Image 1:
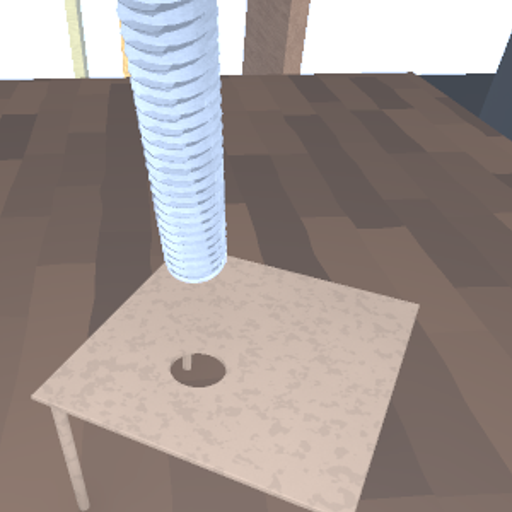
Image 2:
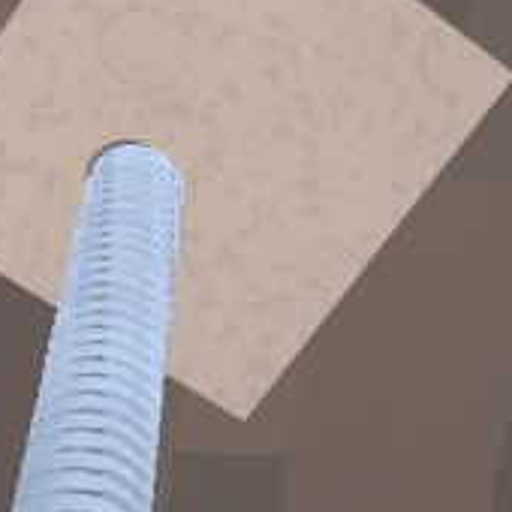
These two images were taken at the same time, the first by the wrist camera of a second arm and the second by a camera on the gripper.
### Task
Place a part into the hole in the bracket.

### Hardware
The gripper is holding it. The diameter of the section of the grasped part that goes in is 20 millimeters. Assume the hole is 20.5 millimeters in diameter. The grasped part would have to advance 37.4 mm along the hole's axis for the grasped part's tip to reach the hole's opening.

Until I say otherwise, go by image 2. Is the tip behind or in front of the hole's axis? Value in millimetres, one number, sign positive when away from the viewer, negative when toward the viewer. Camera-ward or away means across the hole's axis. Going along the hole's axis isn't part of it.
-10.0
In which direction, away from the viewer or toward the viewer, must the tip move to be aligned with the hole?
away
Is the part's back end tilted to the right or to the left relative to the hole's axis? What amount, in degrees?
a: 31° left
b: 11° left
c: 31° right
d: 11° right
b
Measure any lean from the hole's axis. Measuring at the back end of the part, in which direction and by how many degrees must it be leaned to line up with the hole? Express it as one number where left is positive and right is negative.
-11°
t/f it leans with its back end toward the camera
false
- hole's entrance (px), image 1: [198, 367]
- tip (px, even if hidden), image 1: [195, 259]
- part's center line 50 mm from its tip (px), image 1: [179, 114]
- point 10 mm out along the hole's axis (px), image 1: [198, 346]
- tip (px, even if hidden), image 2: [135, 182]
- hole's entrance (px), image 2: [126, 180]
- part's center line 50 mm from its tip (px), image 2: [108, 350]
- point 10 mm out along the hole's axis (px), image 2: [128, 191]
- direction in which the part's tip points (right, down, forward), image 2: [0.06, -0.56, 0.83]
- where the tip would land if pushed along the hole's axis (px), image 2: [127, 140]
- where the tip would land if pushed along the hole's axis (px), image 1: [194, 349]
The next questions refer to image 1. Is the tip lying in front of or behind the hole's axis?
behind
